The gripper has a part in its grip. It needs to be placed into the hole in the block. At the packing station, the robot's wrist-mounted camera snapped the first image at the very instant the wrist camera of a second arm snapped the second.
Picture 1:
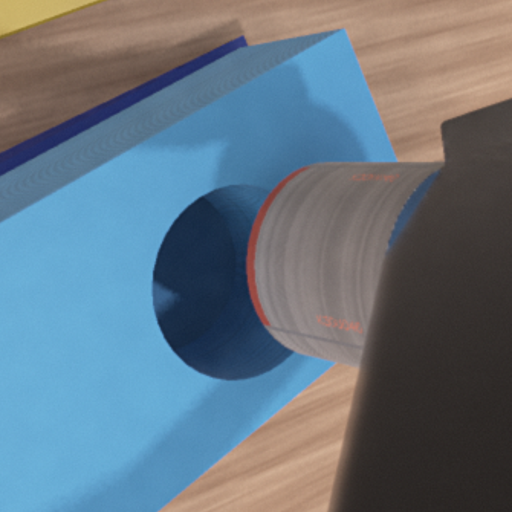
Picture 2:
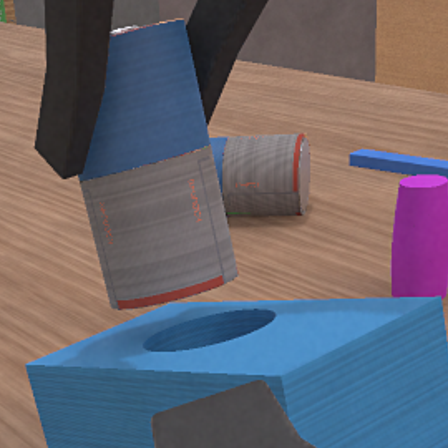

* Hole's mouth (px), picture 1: [243, 283]
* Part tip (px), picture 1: [326, 259]
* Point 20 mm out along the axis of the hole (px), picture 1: [312, 295]
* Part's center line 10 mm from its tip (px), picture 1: [365, 264]
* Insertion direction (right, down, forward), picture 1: [-0.65, -0.09, 0.75]
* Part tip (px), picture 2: [174, 291]
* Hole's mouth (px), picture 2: [208, 329]
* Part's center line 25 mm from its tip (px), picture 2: [151, 191]
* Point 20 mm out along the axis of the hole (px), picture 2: [191, 249]
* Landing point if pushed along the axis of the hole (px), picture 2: [182, 327]
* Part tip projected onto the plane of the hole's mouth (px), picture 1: [295, 255]
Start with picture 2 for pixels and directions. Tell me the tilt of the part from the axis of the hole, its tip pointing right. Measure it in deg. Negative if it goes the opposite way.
1
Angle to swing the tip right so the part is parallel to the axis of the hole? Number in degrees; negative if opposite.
-1
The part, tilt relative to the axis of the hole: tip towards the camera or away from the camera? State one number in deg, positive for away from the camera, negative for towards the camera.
-2
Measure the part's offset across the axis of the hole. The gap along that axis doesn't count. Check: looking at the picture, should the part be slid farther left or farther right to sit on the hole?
Farther right
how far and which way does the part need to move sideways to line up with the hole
6 mm right
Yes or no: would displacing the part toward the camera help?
Yes
